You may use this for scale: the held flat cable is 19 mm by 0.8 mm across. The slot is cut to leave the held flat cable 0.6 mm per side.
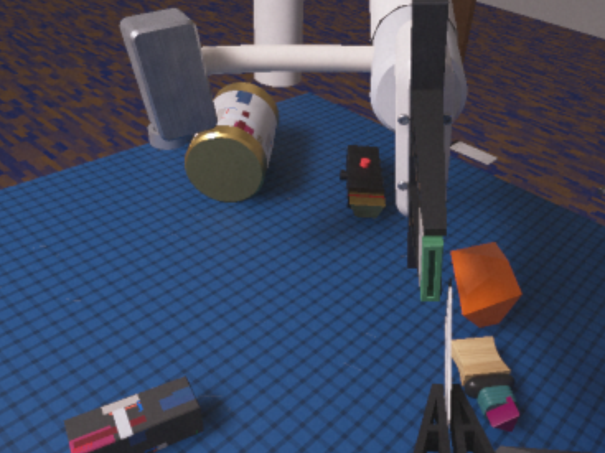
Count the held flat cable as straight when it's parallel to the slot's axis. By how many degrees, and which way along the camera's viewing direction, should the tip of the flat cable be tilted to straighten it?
7° away from the camera

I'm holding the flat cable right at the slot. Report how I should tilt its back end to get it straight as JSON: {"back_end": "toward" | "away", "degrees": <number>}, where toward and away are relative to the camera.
{"back_end": "toward", "degrees": 7}

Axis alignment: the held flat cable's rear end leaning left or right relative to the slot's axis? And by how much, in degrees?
Left, 6°

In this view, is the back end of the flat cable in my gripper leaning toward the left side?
Yes

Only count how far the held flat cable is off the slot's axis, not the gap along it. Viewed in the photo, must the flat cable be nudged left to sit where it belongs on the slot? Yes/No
Yes

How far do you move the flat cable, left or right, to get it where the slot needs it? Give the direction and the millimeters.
4.7 mm left
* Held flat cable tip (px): x=448, y=297
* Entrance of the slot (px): x=431, y=275
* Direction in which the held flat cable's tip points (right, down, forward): [0.10, -0.72, 0.69]
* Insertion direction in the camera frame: [0.02, -0.61, 0.79]
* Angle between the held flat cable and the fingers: 15°

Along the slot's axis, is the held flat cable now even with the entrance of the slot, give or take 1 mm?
No
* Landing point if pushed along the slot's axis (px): x=445, y=275
